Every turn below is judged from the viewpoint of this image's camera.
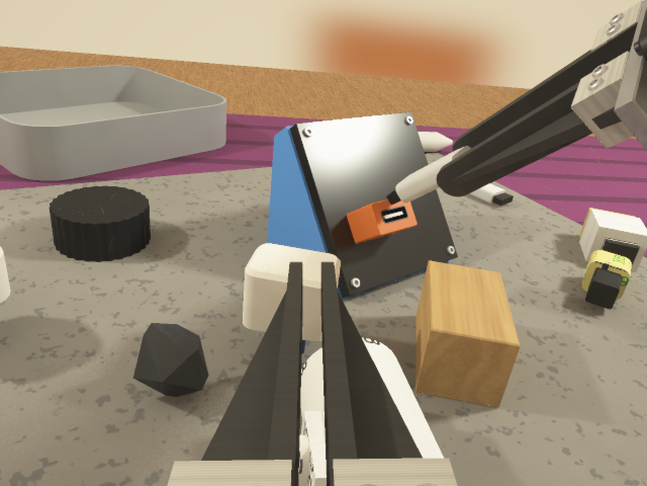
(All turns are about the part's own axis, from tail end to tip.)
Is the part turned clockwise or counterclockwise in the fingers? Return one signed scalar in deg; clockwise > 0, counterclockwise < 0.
+15
